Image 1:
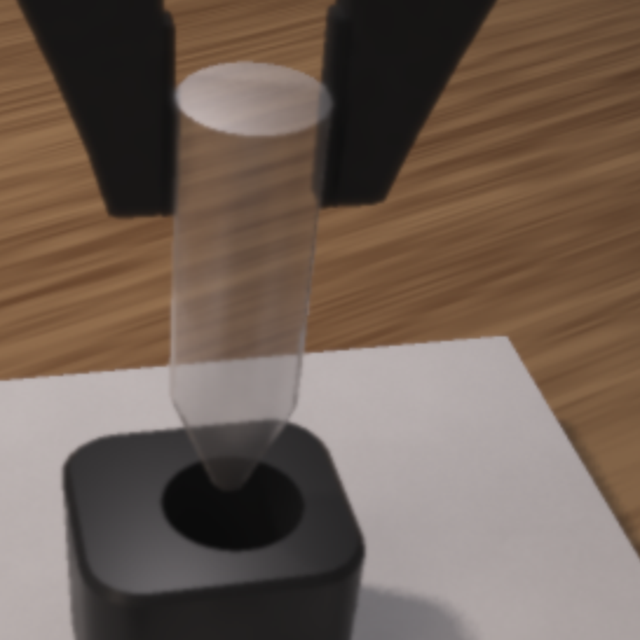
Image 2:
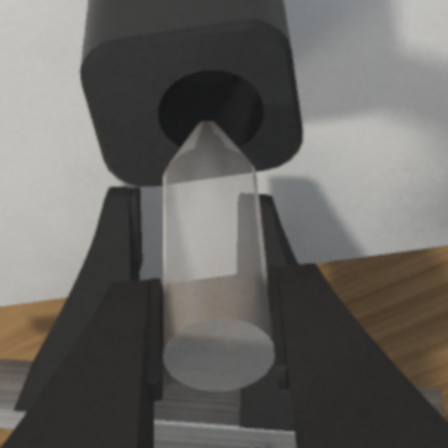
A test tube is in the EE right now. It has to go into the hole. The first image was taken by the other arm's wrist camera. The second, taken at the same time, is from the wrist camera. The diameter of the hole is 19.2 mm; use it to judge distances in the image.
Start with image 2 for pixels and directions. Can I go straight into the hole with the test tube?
Yes. It's lined up and straight, so push it straight in.

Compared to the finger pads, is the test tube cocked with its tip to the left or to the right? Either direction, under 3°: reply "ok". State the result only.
ok

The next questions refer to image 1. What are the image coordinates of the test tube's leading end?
(228, 480)

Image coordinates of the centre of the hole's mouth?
(232, 502)

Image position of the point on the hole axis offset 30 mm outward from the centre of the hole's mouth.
(244, 309)

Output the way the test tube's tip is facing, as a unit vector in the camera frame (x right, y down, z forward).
[-0.03, 0.66, 0.75]

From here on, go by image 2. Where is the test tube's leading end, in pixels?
(207, 129)

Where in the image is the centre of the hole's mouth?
(210, 113)

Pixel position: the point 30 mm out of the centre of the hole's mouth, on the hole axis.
(216, 226)

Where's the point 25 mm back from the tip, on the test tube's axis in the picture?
(212, 226)

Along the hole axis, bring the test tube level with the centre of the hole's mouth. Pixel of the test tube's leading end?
(206, 115)

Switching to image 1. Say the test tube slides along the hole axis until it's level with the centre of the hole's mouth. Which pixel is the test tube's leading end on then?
(226, 504)

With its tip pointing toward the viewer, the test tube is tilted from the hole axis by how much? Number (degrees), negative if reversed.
-1
